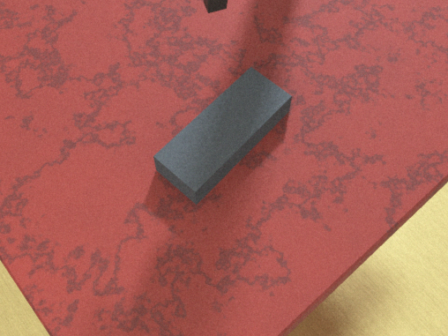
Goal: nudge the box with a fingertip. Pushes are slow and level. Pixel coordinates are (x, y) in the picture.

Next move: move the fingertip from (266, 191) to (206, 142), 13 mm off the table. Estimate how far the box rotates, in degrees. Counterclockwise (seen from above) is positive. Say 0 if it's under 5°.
-29
